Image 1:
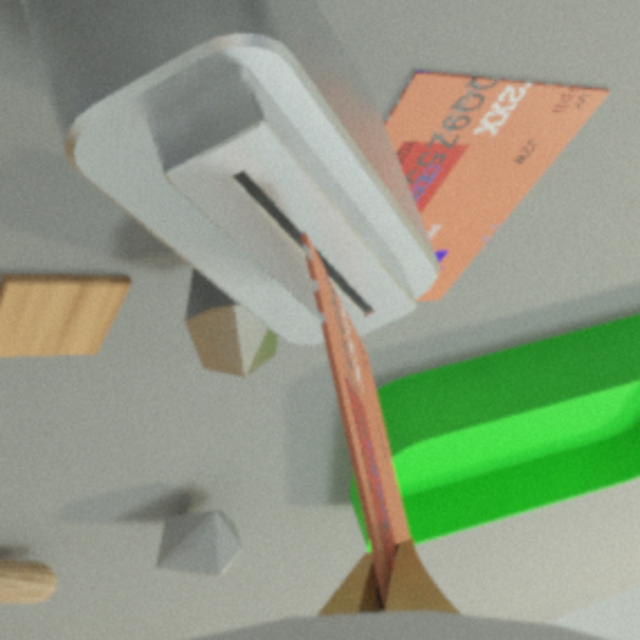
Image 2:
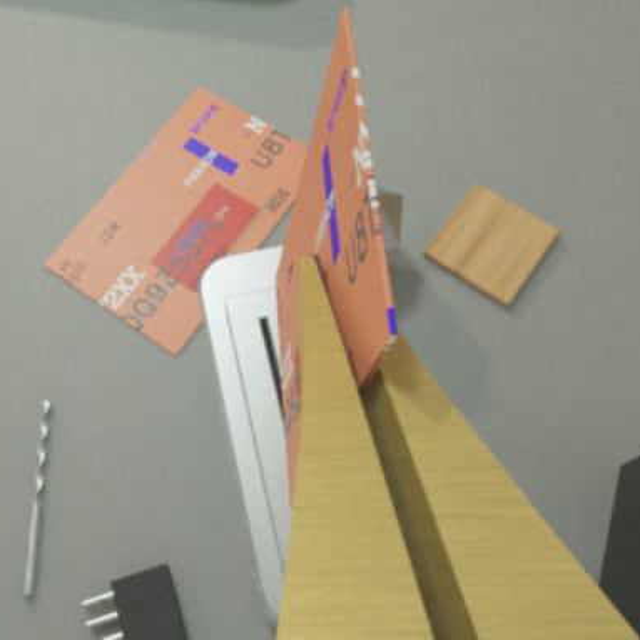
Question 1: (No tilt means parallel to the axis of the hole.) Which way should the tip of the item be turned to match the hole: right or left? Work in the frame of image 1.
Left
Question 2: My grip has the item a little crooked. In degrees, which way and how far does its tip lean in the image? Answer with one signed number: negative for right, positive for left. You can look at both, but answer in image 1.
-6°
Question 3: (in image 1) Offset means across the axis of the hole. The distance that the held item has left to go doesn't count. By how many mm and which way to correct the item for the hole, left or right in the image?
1.4 mm left
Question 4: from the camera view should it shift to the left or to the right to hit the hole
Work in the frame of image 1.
to the left
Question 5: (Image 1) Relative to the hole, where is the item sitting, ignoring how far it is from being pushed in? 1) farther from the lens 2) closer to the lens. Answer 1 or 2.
1
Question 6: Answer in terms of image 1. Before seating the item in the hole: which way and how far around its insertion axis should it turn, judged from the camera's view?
counterclockwise 10°
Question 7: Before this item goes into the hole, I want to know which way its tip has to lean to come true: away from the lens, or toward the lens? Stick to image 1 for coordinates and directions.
Away from the lens
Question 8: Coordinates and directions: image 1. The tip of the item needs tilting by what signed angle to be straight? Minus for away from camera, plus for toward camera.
-4°
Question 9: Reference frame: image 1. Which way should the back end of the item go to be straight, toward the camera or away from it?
Toward the camera, by 4°.
